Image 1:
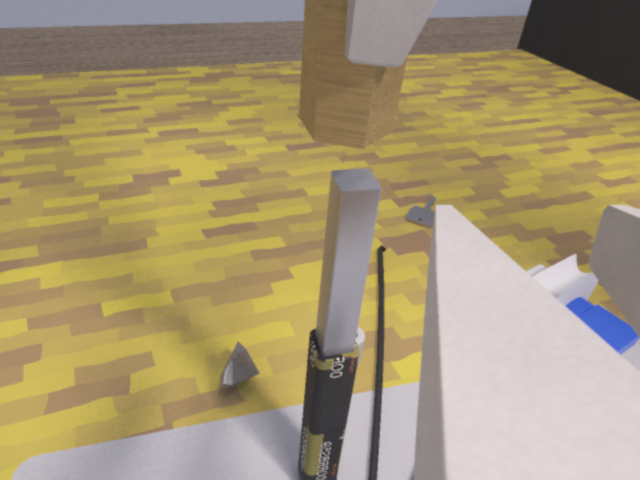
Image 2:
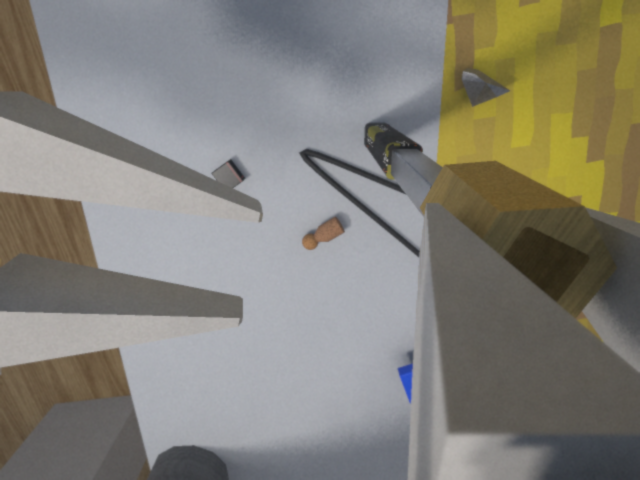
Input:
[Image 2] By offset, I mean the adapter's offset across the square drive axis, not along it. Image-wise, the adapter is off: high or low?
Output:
High
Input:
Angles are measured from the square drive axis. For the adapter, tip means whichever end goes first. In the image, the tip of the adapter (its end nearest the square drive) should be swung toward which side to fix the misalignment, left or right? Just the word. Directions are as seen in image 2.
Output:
left
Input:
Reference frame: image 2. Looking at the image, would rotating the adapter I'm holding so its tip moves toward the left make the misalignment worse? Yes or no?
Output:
No
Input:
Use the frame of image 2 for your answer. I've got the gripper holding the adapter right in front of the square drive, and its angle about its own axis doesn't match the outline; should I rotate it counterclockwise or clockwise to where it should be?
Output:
Rotate it 24.4° counterclockwise.
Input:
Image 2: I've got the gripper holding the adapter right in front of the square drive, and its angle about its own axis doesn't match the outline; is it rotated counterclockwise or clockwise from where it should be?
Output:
It's rotated 24.4° clockwise from where it should be.
